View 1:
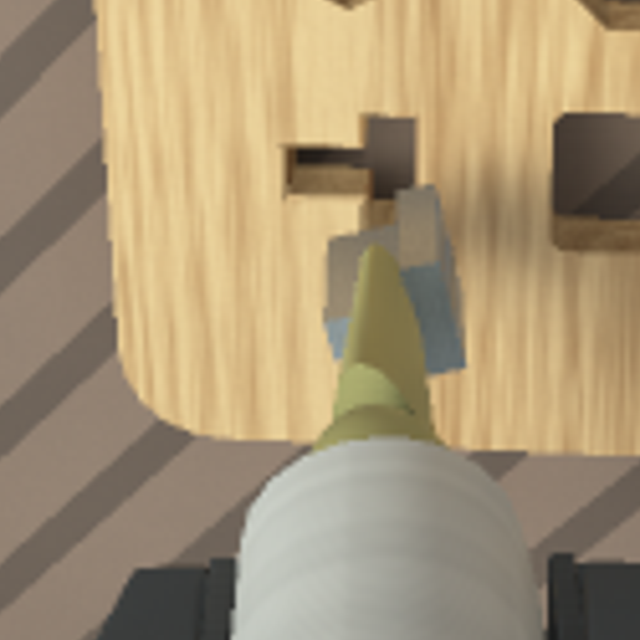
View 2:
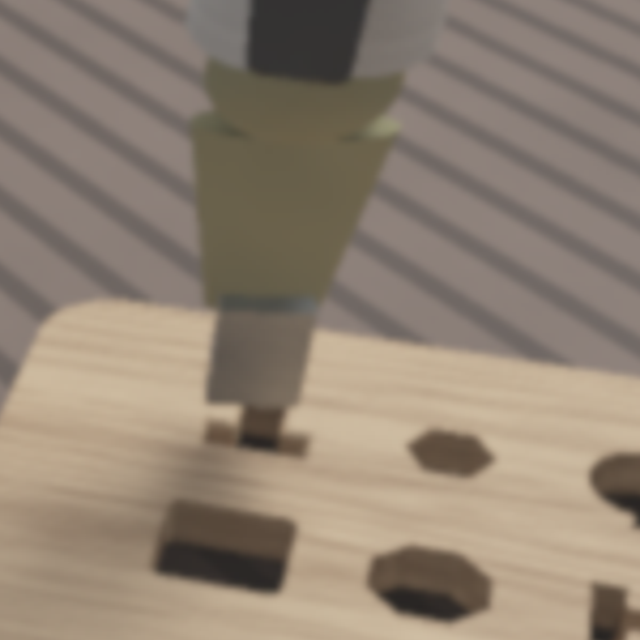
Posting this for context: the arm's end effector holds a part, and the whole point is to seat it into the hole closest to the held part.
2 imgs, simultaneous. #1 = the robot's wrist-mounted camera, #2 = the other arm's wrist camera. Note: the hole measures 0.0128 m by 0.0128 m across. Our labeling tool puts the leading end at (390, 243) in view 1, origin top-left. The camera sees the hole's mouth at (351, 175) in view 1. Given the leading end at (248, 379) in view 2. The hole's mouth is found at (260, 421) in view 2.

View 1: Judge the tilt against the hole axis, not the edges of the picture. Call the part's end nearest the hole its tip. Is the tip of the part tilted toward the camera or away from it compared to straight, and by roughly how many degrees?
Away from the camera, 2°
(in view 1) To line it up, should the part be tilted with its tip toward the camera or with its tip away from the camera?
Tilt it 2° with its tip toward the camera.
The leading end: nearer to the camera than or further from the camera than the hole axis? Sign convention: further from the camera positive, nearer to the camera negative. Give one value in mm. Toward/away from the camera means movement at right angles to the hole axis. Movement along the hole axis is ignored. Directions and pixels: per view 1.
+1.2
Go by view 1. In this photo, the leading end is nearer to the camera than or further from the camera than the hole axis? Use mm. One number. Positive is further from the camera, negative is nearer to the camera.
+1.2
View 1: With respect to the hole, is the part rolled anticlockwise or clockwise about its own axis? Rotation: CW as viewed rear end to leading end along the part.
Anticlockwise
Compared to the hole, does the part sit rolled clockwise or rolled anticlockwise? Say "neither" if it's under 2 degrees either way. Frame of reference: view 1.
Anticlockwise
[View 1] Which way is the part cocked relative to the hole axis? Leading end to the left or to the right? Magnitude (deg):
Left, 5 degrees
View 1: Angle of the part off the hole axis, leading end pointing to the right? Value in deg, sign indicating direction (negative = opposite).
-5
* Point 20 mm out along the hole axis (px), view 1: (329, 293)
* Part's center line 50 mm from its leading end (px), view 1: (393, 627)
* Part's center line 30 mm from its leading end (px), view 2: (287, 163)
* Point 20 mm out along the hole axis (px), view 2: (283, 282)
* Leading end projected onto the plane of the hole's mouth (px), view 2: (239, 438)
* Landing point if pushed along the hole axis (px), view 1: (397, 194)
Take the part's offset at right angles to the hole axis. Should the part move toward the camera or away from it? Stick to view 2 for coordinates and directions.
away
